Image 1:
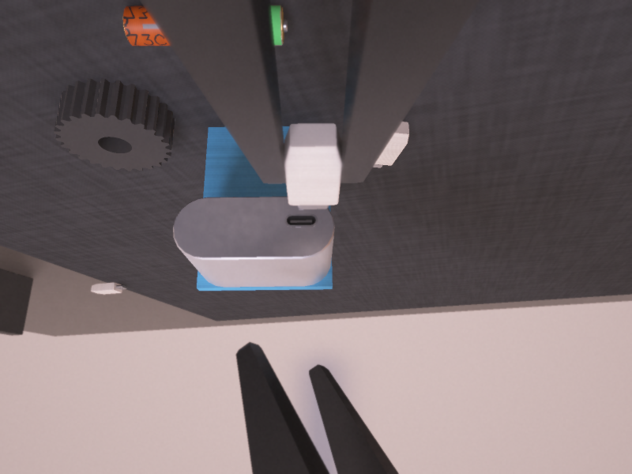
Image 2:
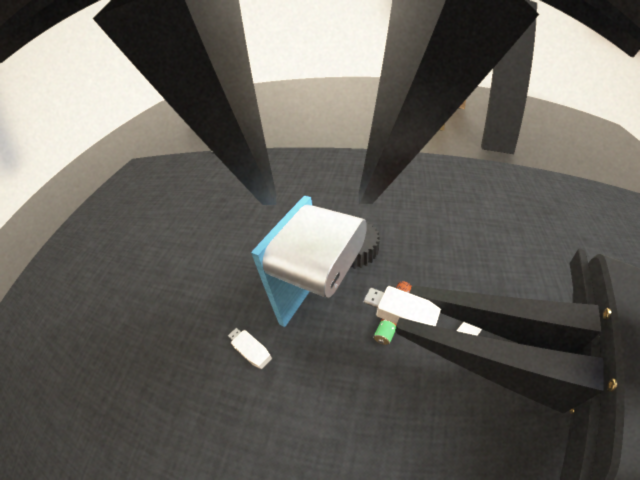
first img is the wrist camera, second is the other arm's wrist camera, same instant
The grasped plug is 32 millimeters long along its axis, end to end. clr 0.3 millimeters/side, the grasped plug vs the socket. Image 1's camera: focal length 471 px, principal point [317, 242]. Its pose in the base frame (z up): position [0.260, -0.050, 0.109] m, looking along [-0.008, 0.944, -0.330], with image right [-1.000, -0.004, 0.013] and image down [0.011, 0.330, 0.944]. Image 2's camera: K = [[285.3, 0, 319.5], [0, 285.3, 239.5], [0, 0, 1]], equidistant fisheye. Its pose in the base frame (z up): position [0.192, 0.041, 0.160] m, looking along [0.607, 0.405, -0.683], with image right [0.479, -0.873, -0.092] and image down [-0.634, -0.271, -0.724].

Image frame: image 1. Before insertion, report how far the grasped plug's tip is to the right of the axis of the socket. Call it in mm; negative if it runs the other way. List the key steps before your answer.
Tip at [313, 205], socket at [301, 220]
Gap along the axis ≈ 17.4 mm
Pushed straight in, it lands at [313, 228]
Its miss has a component of 11.9 px to the right
Scale that way ≈ 3.3 px/mm
Offset = 11.9 / 3.3 = 3.6 mm
Final answer: 3.6

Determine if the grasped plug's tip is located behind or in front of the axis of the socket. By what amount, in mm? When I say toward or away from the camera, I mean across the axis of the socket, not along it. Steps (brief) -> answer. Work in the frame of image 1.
Image 1: tip at [313, 205], socket at [301, 220]
Image 2: tip at [367, 295], socket at [335, 280]
Let g be the gap along the axis, d the offset away from image 1's camera, and s the offset to the right in image 1
s ≈ 3.6 mm
In image 1 it looks 3.8 mm out along the axis: 0.37 g + 0.93 d - 0.03 s = 3.8
In image 2 it looks 15.2 mm out along the axis: 0.95 g + 0.27 d - 0.17 s = 15.2
Solving: g = 17.4 mm, d = -2.7 mm
Final answer: 2.7 mm in front

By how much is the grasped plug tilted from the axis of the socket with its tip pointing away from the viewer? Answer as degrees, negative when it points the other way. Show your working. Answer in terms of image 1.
If it were straight, the grasped plug would be seen about 24° from end-on
It's seen about 27° from end-on
Its back end leans 27 - 24 = 3° away from the viewer, so its tip points toward the viewer
Final answer: -3
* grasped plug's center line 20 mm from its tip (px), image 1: [313, 165]
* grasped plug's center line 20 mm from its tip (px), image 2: [410, 311]
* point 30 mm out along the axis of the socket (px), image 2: [396, 301]
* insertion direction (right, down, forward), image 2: [-0.87, -0.27, 0.41]
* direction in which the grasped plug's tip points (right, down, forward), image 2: [-0.88, -0.31, 0.37]
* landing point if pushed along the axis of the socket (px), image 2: [331, 282]
